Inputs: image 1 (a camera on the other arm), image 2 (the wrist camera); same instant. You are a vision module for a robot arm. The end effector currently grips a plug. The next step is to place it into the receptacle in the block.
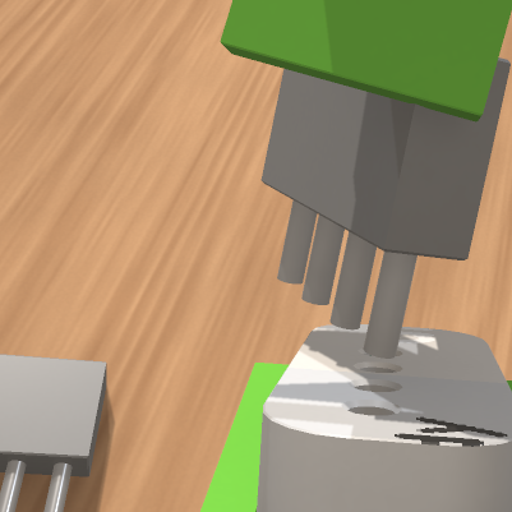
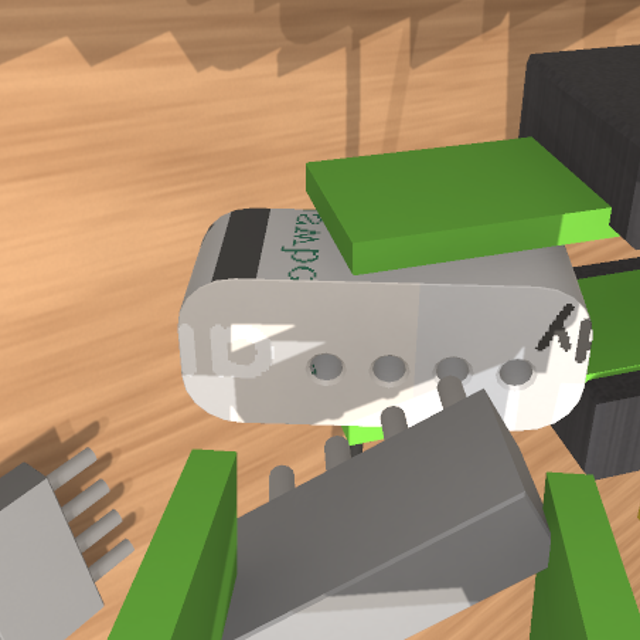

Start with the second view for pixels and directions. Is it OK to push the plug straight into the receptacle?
No. Swing the plug's tail end 5.9° left and 8.7° away from the camera, pivoting on its leading end. Turn it 30.2° clockwise, as seen from its tail end. Move the plug 7.2 mm right and 5.3 mm toward the camera. Then slide it straight in.
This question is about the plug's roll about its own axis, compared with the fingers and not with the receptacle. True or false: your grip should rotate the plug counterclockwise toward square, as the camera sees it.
False
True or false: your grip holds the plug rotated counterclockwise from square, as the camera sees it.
True
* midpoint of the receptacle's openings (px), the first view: (376, 375)
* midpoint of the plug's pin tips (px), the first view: (329, 312)
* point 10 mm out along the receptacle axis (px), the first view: (382, 275)
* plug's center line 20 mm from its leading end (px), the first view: (367, 132)
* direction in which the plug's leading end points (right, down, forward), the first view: [-0.21, 0.98, 0.06]
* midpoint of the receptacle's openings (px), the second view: (421, 372)
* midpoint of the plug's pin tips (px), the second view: (364, 431)
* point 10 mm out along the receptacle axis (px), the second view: (424, 426)
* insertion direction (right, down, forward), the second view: [0.03, -0.48, 0.88]
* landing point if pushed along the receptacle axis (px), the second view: (365, 405)
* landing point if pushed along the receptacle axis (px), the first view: (326, 357)
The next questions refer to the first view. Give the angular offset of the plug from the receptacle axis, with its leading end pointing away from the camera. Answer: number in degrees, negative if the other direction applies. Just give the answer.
5.9
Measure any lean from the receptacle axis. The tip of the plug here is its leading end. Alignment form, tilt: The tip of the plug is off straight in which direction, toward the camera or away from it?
The tip is off straight by 5.9° away from the camera.
